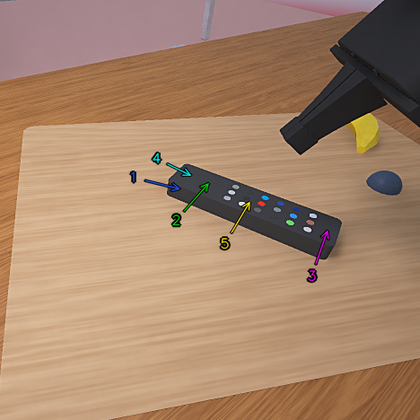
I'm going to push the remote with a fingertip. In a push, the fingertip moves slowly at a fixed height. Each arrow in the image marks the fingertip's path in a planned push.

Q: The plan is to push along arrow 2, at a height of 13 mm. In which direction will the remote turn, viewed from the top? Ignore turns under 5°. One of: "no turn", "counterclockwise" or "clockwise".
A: clockwise
